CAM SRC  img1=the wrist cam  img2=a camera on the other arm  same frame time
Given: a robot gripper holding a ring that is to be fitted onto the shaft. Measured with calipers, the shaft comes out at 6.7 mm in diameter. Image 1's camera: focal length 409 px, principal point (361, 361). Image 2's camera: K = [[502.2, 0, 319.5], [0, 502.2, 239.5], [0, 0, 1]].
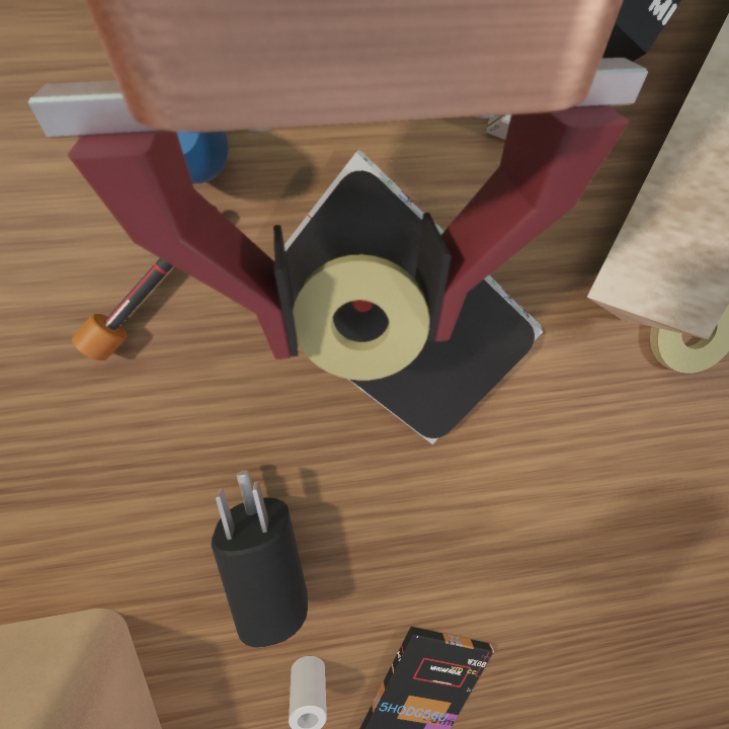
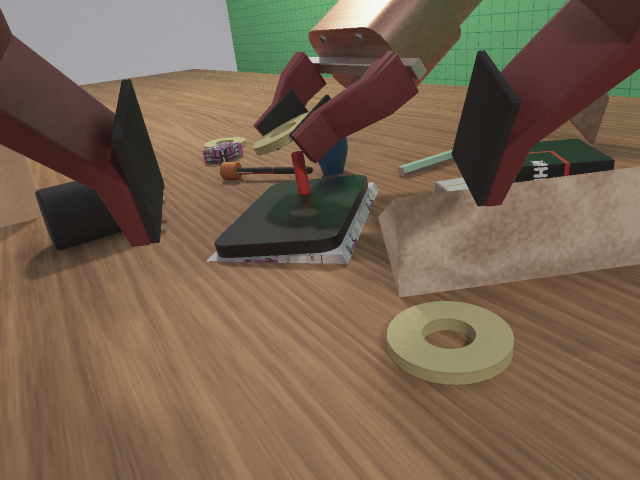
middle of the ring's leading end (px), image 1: (361, 318)
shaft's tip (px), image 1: (363, 300)
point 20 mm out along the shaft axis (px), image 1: (369, 314)
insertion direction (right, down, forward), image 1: [-0.07, -0.32, 0.95]
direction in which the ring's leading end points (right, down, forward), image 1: [0.05, -0.58, 0.81]
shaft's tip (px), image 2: (296, 152)
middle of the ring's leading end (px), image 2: (287, 137)
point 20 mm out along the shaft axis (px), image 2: (289, 114)
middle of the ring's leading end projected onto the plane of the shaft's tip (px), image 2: (290, 153)
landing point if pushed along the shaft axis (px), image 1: (358, 312)

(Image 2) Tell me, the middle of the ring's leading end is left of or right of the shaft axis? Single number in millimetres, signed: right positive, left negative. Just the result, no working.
-3.6

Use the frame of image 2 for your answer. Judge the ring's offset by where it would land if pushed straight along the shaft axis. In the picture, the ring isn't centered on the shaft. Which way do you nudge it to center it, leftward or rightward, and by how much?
Rightward, 3.6 mm

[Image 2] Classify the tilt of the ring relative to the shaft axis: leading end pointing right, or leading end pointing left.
right

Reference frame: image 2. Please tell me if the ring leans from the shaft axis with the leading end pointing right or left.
right

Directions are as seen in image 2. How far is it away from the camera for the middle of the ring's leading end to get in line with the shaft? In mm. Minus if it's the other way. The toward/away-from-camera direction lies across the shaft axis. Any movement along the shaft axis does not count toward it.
0.0

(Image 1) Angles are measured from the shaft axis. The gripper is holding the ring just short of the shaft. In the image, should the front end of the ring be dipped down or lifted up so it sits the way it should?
down
